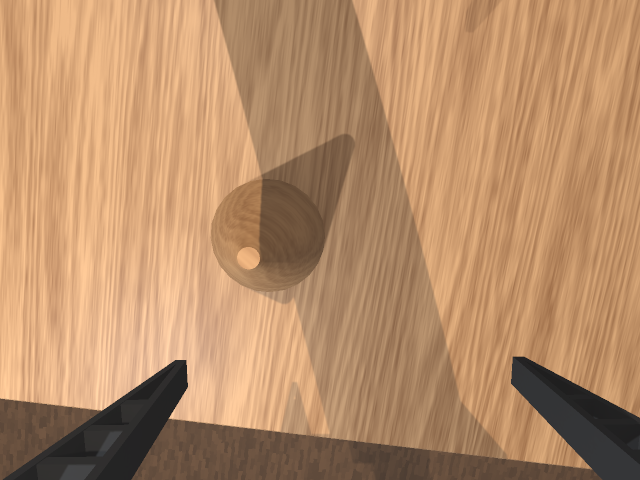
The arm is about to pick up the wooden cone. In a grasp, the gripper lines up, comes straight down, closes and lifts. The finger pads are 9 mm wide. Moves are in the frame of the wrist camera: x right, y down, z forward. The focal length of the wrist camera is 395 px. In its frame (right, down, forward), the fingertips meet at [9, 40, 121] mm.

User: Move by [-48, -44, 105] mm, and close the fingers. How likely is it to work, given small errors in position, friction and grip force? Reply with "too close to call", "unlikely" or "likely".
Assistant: too close to call

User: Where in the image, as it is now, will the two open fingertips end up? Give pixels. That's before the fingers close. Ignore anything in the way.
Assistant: [165, 233] and [339, 231]

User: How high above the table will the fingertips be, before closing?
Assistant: 64 mm

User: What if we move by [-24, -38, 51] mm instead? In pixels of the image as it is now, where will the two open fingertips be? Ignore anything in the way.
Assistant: [170, 245] and [398, 243]

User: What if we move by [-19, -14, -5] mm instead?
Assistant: [117, 330] and [455, 327]

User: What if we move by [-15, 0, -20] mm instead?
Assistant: [100, 400] and [490, 395]

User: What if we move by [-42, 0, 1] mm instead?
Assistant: [49, 372] and [373, 369]
